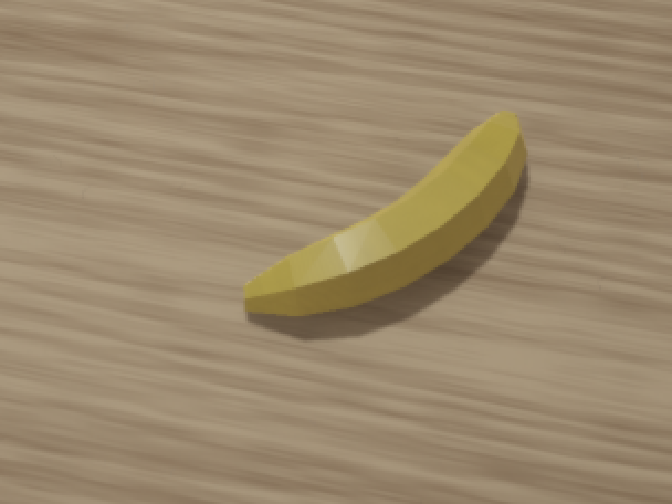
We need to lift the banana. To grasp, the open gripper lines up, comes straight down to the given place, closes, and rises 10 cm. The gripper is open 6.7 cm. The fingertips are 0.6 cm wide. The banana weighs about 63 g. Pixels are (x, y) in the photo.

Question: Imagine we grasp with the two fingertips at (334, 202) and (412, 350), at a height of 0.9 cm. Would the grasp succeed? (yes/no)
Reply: yes
